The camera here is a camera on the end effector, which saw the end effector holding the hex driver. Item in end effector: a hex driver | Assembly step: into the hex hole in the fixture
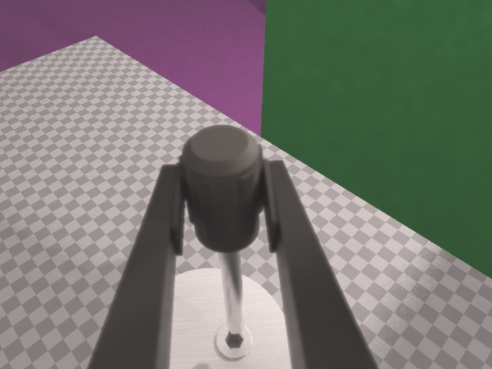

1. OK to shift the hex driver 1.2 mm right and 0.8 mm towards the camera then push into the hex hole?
No. That move goes the wrong way. Tilt the hex driver's top 2 deg right, pivoting on its tip. Twist it 2 deg counterclockwise, as seen from its top. Shift the hex driver 1.2 mm left and 0.8 mm towards the camera. Then guide it straight in.
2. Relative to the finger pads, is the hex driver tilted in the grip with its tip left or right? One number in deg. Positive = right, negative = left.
2
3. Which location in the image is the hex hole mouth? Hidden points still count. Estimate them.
(233, 339)
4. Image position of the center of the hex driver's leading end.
(236, 326)
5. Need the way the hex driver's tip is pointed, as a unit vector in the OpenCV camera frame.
[0.07, 0.78, 0.62]
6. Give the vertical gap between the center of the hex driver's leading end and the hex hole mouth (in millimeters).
12.0
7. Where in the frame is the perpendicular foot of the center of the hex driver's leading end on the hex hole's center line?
(233, 328)
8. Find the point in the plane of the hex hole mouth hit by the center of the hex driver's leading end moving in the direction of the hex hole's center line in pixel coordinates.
(236, 337)
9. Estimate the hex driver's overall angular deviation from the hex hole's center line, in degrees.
3
